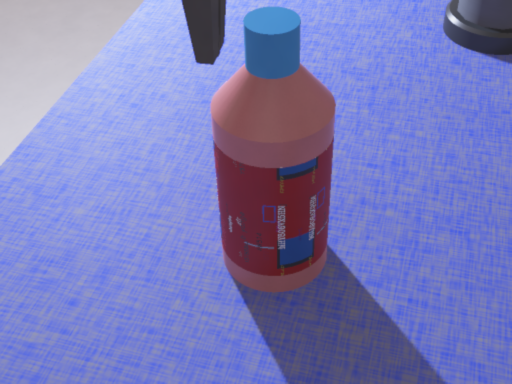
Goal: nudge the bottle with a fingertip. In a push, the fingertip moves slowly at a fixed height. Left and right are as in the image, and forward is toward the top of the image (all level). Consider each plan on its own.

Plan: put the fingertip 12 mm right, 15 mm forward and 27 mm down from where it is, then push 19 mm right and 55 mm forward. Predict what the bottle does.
It starts to tip over.

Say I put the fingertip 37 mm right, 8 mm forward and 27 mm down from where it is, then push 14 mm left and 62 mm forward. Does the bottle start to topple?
Yes
